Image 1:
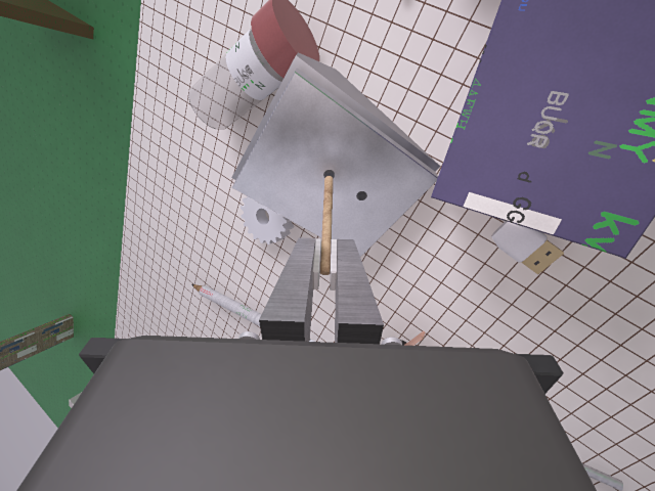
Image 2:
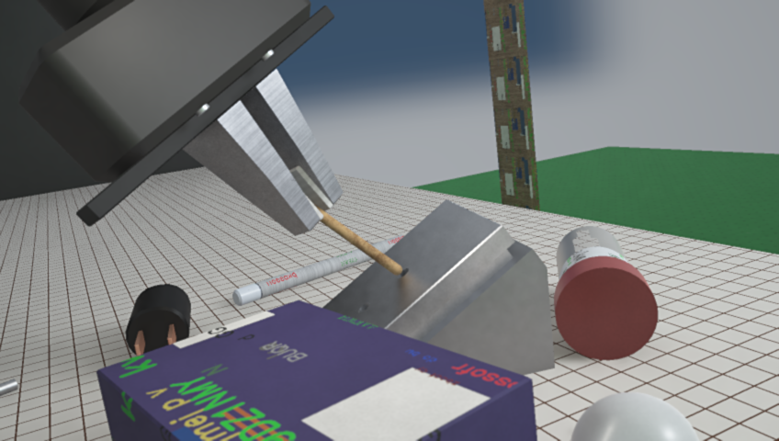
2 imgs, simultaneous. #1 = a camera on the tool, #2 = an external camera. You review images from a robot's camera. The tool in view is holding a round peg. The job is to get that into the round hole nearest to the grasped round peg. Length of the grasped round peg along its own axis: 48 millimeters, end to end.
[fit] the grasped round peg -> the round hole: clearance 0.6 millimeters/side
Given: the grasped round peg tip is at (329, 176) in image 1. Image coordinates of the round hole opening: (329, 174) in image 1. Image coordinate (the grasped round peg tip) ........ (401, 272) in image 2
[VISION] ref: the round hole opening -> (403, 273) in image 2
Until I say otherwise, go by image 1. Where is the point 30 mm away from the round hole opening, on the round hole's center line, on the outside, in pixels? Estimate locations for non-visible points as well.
(327, 208)
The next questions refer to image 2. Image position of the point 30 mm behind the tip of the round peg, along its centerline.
(335, 226)
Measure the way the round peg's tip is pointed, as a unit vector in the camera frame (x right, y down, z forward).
[0.81, 0.58, -0.07]
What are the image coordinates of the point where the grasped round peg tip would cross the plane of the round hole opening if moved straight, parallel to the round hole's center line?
(401, 273)
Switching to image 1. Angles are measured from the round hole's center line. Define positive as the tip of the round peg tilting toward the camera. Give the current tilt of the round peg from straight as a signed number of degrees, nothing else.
25
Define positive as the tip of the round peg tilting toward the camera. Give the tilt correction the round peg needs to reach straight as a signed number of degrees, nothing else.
-25
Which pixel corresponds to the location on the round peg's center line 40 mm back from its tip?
(325, 254)
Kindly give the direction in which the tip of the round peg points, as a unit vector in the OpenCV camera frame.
[0.04, -0.89, 0.45]
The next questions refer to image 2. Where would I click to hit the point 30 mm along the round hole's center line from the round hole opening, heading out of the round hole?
(351, 213)
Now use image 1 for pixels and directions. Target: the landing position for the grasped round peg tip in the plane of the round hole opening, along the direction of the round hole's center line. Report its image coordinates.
(329, 176)
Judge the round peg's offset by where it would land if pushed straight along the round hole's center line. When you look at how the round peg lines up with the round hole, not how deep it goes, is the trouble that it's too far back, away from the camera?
Yes
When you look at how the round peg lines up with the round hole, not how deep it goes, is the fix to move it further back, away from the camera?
No
